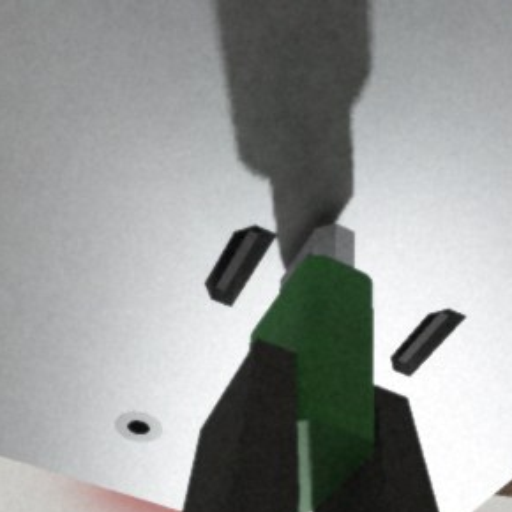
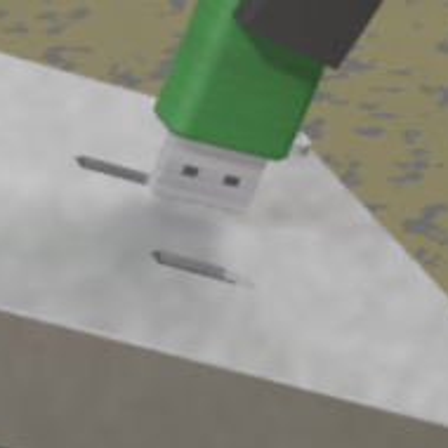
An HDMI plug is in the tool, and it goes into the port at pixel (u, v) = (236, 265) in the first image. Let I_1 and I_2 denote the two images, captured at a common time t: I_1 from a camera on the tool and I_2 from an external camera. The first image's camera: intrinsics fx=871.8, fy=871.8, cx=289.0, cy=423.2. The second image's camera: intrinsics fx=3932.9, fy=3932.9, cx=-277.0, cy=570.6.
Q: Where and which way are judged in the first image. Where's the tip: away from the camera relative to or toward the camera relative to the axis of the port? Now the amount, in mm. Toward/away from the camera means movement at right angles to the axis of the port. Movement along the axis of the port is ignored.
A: toward, 3.3 mm
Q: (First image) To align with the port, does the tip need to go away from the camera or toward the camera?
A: away
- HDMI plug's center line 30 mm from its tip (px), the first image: (301, 445)
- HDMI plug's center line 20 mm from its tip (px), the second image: (250, 60)
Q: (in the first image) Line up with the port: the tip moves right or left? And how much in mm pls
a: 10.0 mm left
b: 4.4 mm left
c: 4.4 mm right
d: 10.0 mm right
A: a
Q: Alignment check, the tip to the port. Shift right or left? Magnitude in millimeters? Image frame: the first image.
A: left, 10.0 mm
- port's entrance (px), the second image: (122, 172)
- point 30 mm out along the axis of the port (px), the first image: (216, 440)
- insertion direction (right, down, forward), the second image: [-0.36, 0.85, 0.39]
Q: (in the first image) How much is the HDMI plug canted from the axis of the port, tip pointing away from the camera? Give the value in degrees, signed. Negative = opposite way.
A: -2
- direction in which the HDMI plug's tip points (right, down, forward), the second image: [-0.32, 0.86, 0.40]
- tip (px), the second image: (193, 198)
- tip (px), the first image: (312, 260)
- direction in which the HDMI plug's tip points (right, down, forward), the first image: [0.05, -0.79, 0.61]
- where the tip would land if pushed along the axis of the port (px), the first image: (312, 251)
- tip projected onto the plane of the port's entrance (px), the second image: (187, 209)
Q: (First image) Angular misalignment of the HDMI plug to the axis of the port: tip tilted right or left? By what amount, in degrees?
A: right, 1°
